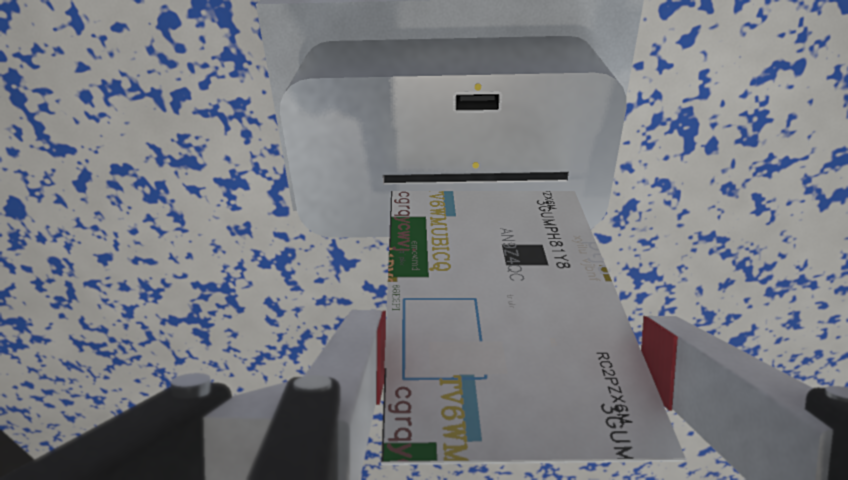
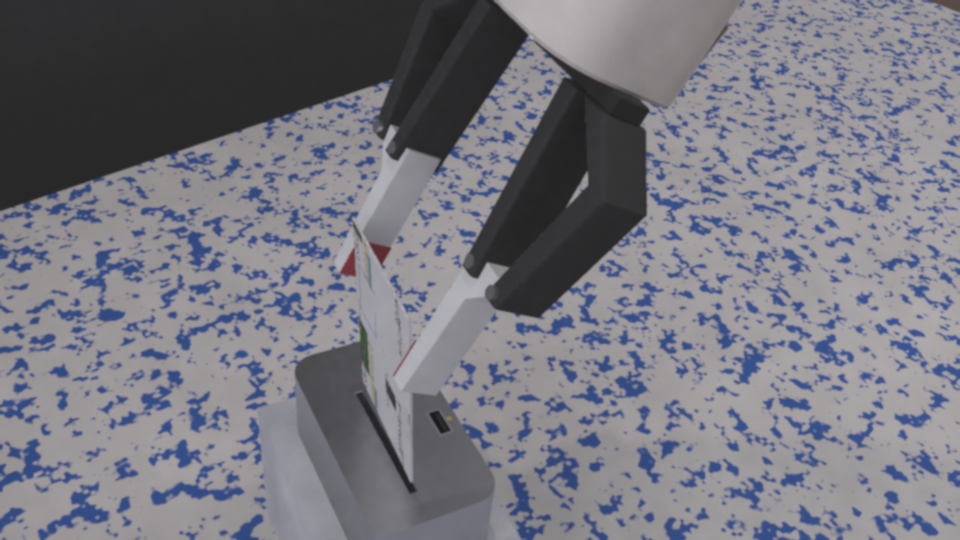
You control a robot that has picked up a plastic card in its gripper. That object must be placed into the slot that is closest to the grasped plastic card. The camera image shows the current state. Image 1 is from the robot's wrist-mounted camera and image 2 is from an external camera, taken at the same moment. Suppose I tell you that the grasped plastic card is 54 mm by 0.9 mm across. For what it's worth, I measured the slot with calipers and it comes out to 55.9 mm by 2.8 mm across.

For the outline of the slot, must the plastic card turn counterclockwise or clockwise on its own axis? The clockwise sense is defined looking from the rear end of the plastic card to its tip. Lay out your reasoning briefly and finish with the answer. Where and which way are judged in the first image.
Across its tip, its midline runs from (395,191) to (569,192)
Matched to the slot, that would run from (395,194) to (570,189)
So it's rolled about 2° clockwise
Answer: Counterclockwise

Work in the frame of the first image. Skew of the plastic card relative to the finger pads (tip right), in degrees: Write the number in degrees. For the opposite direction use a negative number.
-2

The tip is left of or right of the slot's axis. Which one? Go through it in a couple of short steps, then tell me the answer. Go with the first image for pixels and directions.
Tip at (483,191), slot at (475,178)
Gap along the axis ≈ 8.3 mm
Pushed straight in, it lands at (481,178)
Its miss has a component of 5.9 px right
Scale that way ≈ 3.3 px/mm
Offset = 5.9 / 3.3 = 1.8 mm
Answer: Right

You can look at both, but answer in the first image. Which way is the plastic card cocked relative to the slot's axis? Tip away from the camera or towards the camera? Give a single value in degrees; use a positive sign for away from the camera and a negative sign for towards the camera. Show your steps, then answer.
Tip at (483,191)
50 mm back along its center line: (506,315)
If it were straight, that would be at (500,304)
The difference has a component of 11.5 px away from the camera
At about 3.35 px/mm, that's 11.5 / 3.35 = 3.4 mm
Its rear end leans asin(3.4 / 50) = 4° that way, so its tip points towards the camera
Answer: -4

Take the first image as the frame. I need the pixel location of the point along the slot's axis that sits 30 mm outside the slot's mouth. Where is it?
(482,232)

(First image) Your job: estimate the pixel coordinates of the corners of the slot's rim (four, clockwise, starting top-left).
(383,175), (567,172), (566,180), (384,183)

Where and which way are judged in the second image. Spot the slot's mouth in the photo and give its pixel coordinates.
(384,439)

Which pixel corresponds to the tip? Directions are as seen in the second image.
(386,429)

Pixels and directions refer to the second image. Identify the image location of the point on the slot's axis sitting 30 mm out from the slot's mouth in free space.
(386,387)

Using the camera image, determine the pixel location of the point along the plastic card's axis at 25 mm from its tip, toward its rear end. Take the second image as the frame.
(385,387)

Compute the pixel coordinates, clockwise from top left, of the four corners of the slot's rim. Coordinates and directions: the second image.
(355,393), (361,391), (416,491), (409,493)

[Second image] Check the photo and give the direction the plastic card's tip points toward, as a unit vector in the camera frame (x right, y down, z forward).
[-0.04, 0.74, 0.68]

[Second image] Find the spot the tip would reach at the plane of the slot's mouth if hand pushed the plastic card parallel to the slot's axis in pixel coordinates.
(386,443)
